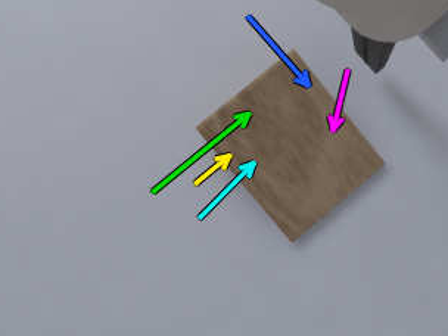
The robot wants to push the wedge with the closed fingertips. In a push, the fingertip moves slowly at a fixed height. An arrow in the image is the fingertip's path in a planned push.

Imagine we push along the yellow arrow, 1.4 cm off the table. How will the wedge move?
It slides along with almost no turn.
